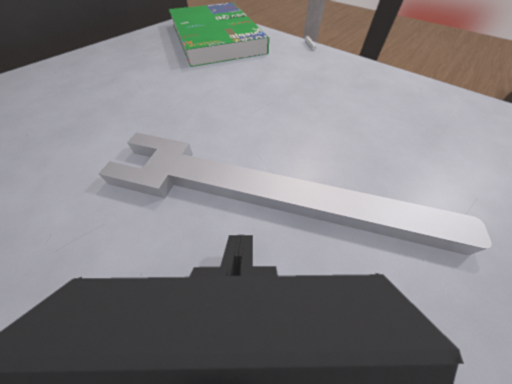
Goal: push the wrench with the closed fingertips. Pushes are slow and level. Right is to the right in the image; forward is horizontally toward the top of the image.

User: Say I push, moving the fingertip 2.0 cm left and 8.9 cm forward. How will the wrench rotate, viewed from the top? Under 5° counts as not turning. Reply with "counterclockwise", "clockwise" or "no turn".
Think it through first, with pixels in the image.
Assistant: The push goes from [241, 247] to [223, 155].
In the image, it goes mostly up.
The center of mass is at [261, 188].
The push's line passes left of the center of mass.
Pushing up, left of the center of mass, turns it clockwise.
Answer: clockwise
